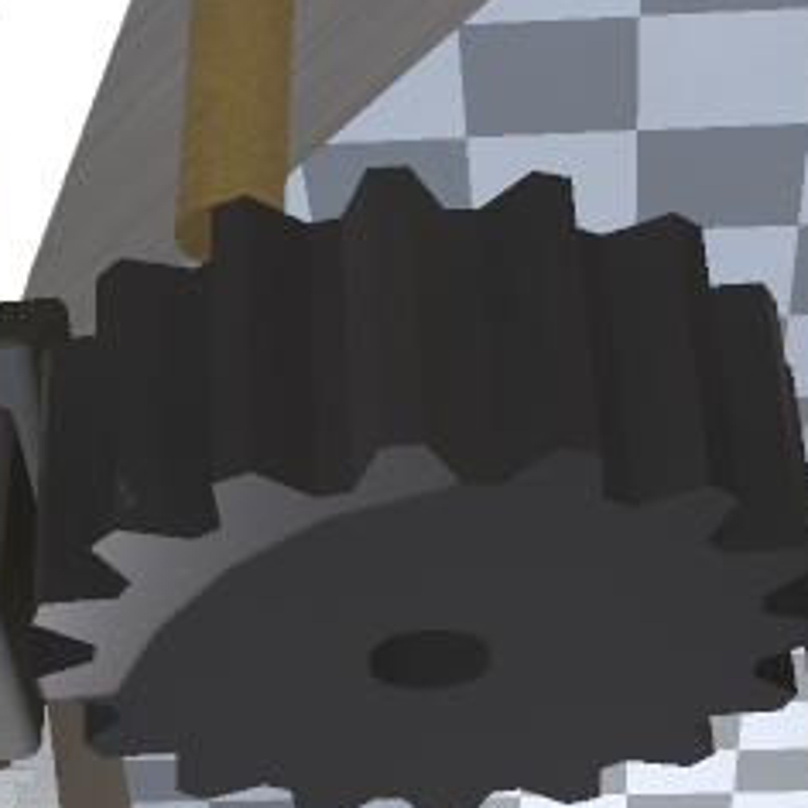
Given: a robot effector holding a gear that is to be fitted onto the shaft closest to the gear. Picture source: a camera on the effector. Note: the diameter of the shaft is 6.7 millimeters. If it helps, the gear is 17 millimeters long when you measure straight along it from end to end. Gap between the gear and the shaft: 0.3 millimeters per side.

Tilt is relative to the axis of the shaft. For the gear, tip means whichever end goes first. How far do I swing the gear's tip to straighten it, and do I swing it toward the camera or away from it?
2°, toward the camera
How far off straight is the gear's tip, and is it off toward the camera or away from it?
2°, away from the camera
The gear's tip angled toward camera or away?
away
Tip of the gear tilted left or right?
Left
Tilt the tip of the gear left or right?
Right
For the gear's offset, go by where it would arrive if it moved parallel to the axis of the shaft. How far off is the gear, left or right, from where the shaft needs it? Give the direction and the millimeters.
11.6 mm right
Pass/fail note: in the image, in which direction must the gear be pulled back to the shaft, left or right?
Left
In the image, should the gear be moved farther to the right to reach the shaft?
No
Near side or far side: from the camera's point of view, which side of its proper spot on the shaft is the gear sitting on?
Far side
